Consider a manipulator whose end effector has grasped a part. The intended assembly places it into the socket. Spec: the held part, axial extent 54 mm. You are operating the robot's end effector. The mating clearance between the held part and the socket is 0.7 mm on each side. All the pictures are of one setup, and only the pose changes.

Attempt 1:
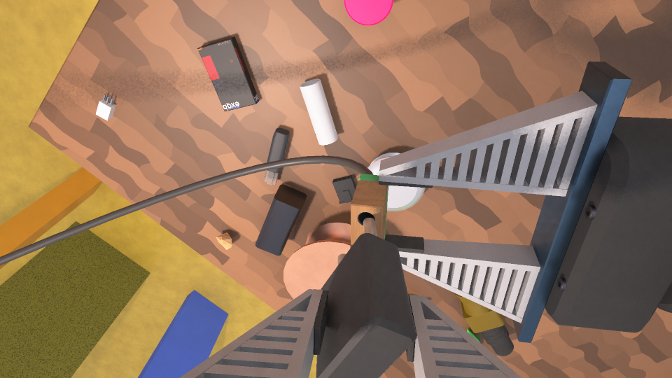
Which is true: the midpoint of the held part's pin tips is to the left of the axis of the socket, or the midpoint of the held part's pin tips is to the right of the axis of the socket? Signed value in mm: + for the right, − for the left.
-4
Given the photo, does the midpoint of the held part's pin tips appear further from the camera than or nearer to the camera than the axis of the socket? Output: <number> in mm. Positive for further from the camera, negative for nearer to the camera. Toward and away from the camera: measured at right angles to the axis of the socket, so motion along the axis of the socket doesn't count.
0
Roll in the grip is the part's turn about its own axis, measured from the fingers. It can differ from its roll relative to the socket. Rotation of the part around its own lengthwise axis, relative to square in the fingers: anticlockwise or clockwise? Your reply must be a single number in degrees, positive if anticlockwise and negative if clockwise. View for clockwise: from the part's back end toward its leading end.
-30
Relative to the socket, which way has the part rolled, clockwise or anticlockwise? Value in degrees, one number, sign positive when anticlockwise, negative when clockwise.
-30
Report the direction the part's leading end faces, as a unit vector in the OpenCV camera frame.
[-0.01, -0.50, 0.87]

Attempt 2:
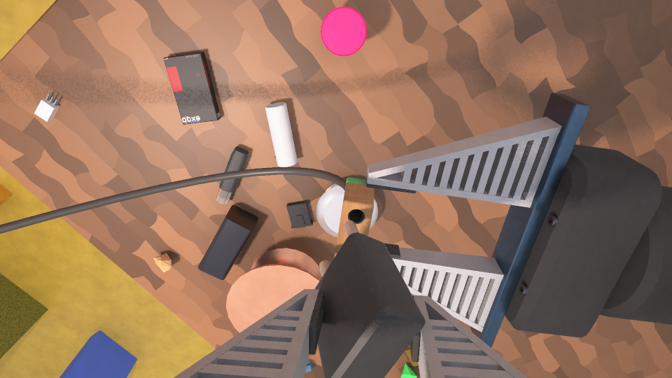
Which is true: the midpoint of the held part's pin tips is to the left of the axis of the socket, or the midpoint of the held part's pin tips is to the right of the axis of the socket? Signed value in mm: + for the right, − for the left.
-6
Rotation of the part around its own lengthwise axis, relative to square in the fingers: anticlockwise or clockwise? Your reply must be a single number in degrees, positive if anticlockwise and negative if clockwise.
-30
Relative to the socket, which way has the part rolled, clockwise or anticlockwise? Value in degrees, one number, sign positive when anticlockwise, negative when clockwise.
-23
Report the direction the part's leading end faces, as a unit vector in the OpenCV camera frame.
[-0.20, -0.44, 0.88]

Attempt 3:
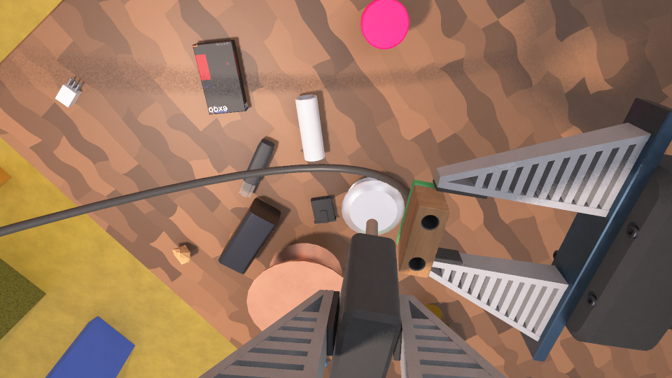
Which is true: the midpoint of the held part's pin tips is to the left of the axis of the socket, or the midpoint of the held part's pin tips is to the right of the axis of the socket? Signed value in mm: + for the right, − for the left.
-21
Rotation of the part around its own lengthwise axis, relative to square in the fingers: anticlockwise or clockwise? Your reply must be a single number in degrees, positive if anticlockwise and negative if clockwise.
-8
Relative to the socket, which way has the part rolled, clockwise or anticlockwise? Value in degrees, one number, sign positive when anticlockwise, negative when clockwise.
+1
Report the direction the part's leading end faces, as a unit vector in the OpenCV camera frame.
[0.08, -0.44, 0.89]

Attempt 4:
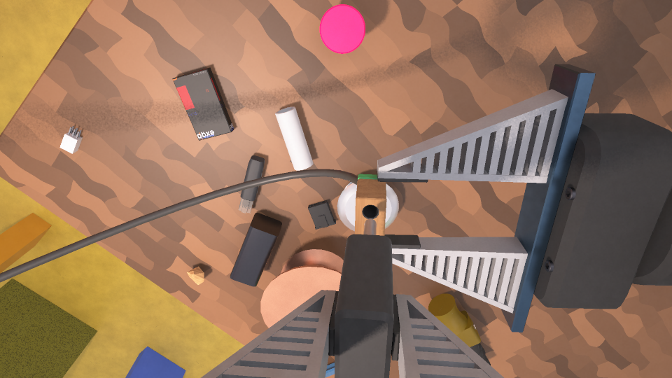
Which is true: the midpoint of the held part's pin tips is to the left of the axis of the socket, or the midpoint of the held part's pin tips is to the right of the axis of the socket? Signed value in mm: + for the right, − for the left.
0
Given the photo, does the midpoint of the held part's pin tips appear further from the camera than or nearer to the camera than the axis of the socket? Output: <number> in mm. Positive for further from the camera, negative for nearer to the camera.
0
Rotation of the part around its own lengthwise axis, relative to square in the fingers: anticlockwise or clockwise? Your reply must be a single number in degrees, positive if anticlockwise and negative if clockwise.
0
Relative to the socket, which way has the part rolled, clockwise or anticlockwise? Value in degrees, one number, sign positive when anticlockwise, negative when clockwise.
0
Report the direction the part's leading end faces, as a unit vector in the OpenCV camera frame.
[0.10, -0.44, 0.89]
